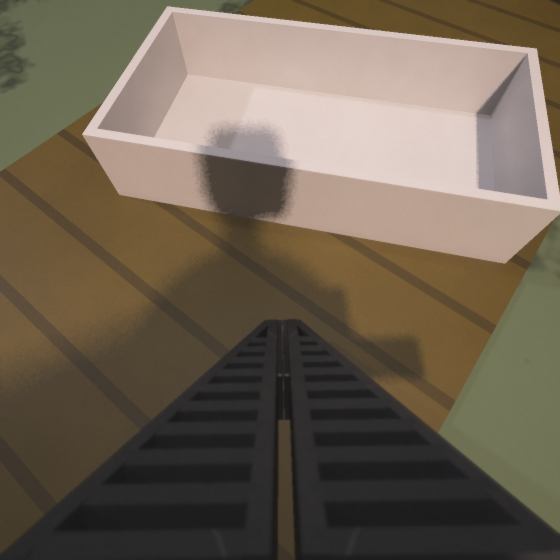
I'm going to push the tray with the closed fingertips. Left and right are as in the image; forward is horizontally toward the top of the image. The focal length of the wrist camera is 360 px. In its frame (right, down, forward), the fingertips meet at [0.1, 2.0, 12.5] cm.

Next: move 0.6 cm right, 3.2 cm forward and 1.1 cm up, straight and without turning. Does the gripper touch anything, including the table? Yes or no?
No
